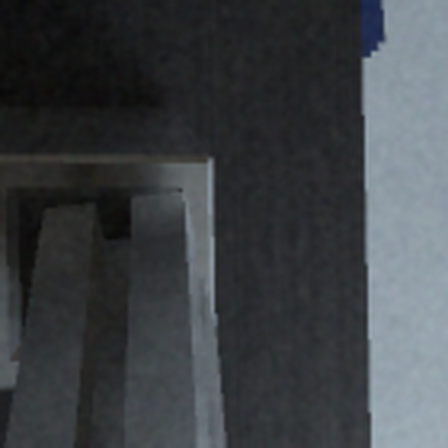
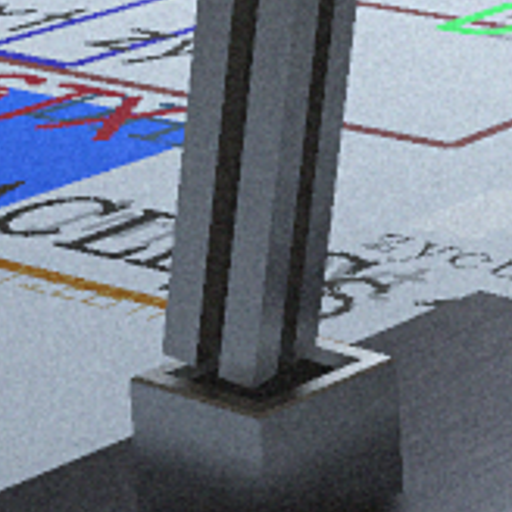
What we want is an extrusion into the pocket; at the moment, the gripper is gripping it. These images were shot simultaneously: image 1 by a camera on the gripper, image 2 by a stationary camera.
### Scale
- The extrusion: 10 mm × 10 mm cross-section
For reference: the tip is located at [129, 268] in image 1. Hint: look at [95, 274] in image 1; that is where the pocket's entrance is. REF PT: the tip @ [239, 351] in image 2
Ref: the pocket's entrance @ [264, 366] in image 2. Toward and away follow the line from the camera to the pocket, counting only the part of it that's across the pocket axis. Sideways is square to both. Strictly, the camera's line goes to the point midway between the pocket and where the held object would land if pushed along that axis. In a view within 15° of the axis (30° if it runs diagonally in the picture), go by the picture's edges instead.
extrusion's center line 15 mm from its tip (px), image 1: [126, 352]
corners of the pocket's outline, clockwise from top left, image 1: [20, 201], [168, 202], [171, 349], [23, 347]
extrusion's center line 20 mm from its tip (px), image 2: [261, 154]
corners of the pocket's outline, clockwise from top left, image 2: [180, 372], [266, 337], [347, 360], [261, 396]
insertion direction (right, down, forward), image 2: [0.01, 0.98, 0.20]
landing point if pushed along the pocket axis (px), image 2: [240, 364]
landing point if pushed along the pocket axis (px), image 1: [125, 262]

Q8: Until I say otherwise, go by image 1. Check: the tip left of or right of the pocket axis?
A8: right

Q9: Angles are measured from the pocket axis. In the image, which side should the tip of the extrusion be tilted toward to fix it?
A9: Left

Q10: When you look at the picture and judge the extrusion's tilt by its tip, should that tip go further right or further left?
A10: The tip should go further left.

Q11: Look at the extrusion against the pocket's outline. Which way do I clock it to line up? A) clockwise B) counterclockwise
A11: A

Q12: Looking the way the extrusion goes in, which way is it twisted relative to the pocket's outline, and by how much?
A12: Counterclockwise, 11.6°

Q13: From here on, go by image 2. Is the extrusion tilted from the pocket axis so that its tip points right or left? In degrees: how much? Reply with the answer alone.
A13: 8.3° left

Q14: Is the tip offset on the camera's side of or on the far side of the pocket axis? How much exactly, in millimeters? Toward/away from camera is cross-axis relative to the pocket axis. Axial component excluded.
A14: 1 mm to the far side
